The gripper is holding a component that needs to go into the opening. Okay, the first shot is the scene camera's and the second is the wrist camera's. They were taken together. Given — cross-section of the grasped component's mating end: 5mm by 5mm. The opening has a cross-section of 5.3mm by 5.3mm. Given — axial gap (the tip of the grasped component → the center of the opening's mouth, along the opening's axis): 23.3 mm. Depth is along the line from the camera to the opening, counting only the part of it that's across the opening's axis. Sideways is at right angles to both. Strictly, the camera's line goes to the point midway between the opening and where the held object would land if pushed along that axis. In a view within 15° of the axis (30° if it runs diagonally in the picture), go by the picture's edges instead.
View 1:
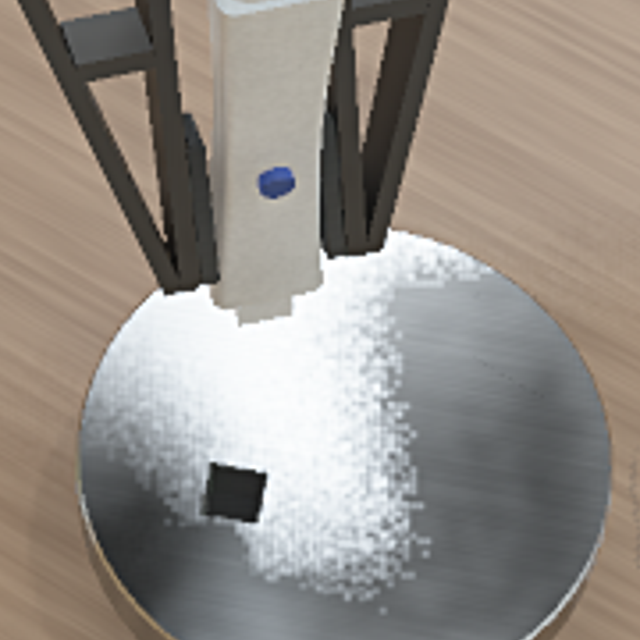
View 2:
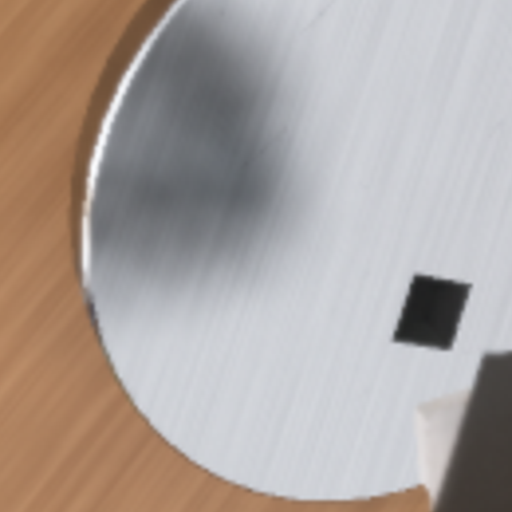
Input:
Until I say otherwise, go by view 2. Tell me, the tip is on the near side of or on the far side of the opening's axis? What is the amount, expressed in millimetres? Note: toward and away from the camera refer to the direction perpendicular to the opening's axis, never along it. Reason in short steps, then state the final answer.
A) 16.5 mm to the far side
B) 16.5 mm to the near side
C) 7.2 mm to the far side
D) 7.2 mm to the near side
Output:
View 2: tip at [449, 428], opening at [432, 312]
View 1: tip at [258, 299], opening at [234, 493]
Let g be the gap along the axis, d the offset away from view 2's camera, and s the offset to the right in view 2
s ≈ -4.3 mm
In view 2 it looks 6.2 mm out along the axis: 0.53 g + 0.85 d + 0.02 s = 6.2
In view 1 it looks 17.7 mm out along the axis: 0.44 g - 0.67 d - 0.6 s = 17.7
Solving: g = 23.4 mm, d = -7.2 mm
Answer: D
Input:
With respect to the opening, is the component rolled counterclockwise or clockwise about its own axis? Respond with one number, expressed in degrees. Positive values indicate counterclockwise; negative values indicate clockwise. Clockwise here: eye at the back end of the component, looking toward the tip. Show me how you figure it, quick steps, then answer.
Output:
Across its tip, its midline runs from [415, 440] to [483, 417]
Matched to the opening, that would run from [417, 424] to [481, 433]
So it's rolled about 25° counterclockwise
Answer: 25
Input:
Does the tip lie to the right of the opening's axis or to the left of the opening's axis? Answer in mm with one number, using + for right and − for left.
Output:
-4.3
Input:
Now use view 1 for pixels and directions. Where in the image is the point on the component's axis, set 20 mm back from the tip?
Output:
[264, 181]
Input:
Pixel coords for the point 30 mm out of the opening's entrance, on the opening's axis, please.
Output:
[240, 341]
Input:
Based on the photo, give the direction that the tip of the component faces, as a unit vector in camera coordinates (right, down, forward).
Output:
[0.06, 0.45, 0.89]
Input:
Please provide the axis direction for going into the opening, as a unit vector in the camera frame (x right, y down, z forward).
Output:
[0.06, 0.45, 0.89]
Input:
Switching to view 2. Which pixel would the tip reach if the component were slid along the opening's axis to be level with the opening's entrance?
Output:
[345, 293]
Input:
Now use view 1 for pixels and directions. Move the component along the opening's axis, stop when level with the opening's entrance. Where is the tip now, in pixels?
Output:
[253, 418]
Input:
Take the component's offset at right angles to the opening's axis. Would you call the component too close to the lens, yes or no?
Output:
No
